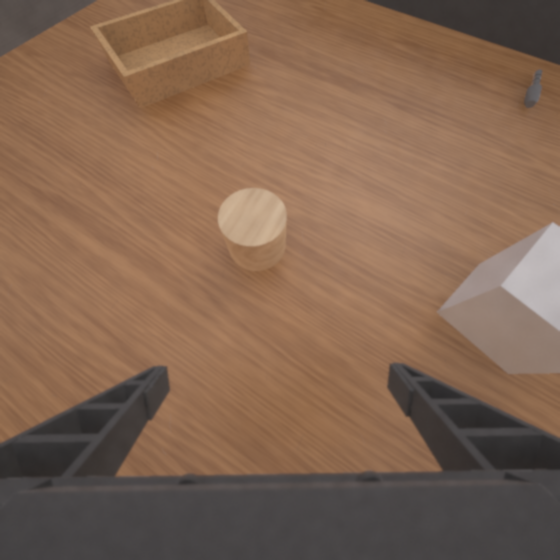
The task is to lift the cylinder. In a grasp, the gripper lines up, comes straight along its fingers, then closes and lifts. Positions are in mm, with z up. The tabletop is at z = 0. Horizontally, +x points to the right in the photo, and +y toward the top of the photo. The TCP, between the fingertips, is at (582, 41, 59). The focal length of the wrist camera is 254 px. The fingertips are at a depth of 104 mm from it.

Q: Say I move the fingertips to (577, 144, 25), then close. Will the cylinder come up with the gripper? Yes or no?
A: Yes

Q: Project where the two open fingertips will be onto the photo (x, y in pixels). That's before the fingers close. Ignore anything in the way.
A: (205, 215) and (338, 214)
